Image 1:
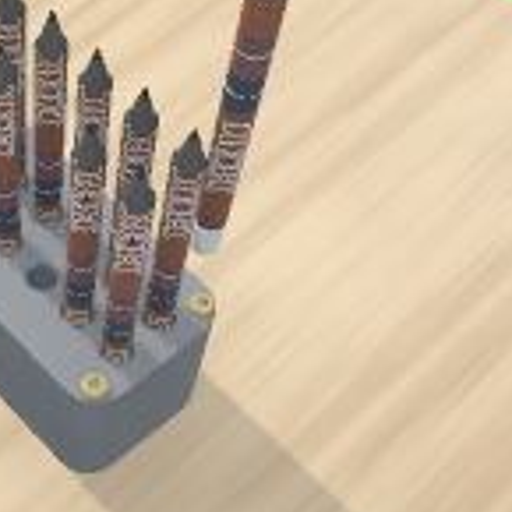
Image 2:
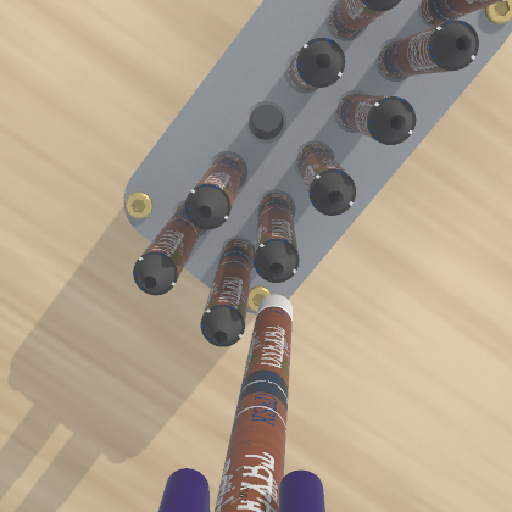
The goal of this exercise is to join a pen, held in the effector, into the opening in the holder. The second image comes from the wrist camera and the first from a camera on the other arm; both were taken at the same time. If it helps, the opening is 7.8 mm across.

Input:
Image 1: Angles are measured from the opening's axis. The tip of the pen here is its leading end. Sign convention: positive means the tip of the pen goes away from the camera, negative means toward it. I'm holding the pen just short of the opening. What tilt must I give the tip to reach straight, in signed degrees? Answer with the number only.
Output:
-2
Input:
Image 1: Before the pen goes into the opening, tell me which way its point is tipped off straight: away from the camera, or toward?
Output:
Away
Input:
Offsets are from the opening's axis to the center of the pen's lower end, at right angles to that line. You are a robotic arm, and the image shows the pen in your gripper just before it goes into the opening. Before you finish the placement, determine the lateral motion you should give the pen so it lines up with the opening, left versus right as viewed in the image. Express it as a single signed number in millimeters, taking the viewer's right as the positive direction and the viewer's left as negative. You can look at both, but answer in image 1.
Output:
-38 mm
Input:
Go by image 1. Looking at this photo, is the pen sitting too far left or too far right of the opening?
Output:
It's sitting too far right.
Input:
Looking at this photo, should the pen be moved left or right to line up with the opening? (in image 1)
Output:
It should be moved left.
